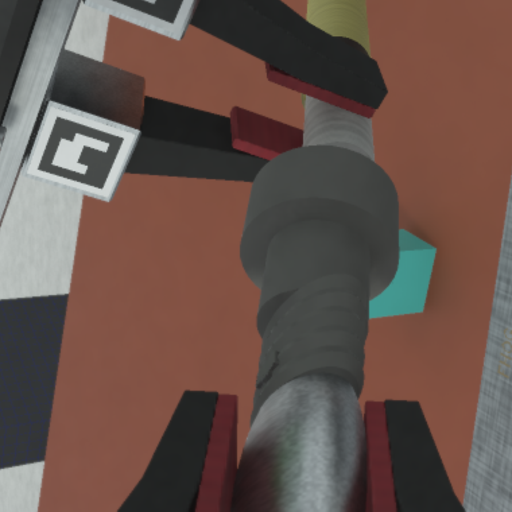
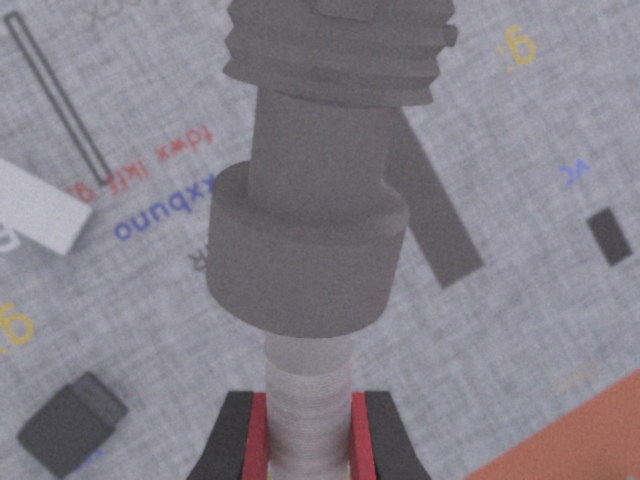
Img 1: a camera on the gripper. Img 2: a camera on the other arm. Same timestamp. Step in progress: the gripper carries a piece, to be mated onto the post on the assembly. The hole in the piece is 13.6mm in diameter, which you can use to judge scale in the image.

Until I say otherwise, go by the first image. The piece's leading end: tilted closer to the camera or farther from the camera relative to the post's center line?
closer
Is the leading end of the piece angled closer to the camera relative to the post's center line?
yes
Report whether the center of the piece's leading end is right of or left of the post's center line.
left
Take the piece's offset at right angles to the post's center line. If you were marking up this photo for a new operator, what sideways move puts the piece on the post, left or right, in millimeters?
Right, 2.4 mm
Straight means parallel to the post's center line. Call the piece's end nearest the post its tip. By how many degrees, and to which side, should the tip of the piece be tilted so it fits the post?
3° to the left
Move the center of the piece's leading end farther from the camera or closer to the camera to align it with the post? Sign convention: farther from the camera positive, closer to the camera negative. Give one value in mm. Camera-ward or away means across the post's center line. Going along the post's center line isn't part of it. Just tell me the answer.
2.8
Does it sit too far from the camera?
No.
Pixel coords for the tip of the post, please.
[338, 174]
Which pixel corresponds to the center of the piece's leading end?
[323, 203]
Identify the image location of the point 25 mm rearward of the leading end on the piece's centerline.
[312, 321]
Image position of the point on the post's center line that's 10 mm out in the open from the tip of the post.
[338, 205]
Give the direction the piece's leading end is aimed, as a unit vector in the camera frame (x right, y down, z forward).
[0.09, -0.65, 0.75]
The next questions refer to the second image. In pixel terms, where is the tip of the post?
[308, 344]
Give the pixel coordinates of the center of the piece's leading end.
[298, 281]
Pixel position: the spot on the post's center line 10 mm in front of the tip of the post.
[308, 288]
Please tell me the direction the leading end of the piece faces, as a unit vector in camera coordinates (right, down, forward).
[-0.14, 0.86, 0.49]
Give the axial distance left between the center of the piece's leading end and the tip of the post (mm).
13.4
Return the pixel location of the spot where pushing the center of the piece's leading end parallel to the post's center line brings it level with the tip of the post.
[298, 360]
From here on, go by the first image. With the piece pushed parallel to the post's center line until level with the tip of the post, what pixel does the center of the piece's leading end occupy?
[324, 160]
